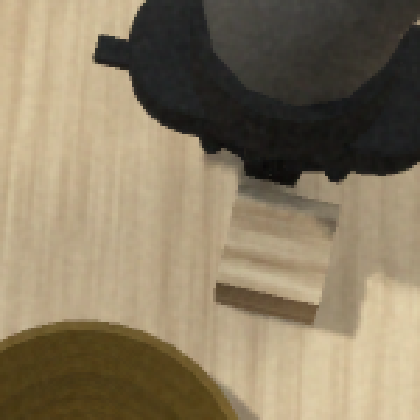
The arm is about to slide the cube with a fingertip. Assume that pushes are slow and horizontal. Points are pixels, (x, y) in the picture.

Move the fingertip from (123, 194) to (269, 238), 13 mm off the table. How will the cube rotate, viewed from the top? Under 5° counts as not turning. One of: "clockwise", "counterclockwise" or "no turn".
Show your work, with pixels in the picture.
In the picture, it goes mostly right.
The center of mass is at (276, 255).
The push's line passes above the center of mass.
Pushing right, above the center of mass, turns it clockwise.
Answer: clockwise
